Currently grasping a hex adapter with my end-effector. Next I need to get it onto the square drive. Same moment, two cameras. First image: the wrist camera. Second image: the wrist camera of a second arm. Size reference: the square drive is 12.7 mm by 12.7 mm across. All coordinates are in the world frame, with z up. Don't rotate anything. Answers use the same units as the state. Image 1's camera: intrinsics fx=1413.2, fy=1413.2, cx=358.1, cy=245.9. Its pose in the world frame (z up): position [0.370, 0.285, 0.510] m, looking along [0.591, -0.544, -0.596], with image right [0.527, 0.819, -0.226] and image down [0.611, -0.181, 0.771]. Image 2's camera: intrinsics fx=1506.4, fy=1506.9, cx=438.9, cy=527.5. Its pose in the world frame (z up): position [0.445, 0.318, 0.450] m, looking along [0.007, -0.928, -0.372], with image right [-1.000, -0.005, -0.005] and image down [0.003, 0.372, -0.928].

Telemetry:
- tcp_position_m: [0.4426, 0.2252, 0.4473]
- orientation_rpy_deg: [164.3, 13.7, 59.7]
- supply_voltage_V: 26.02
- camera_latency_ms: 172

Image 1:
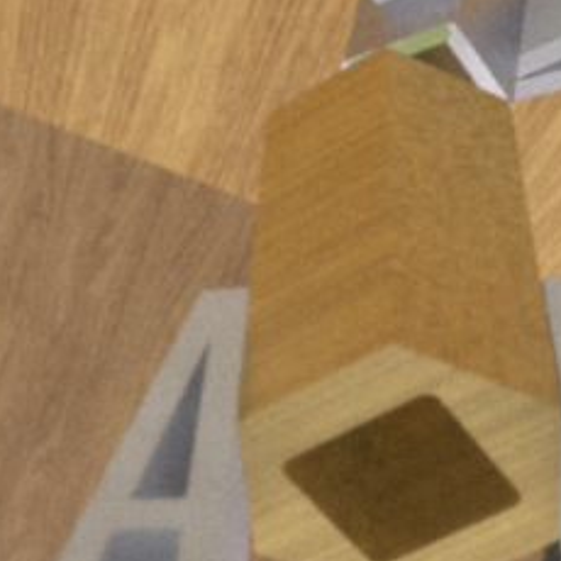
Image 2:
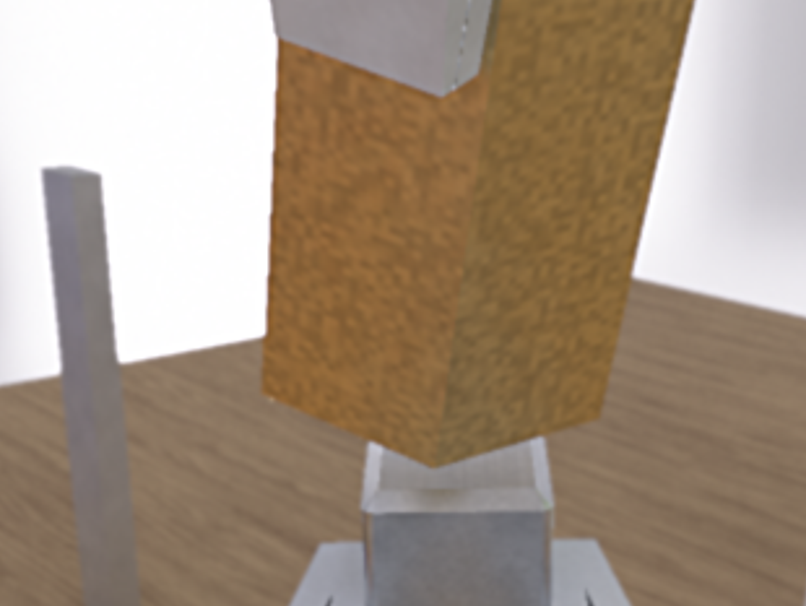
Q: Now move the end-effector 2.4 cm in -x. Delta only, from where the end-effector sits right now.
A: [-0.0240, 0.0000, 0.0000]
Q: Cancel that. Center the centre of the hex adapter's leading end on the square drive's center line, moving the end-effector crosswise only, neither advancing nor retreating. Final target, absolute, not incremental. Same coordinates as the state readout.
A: [0.4408, 0.2293, 0.4470]
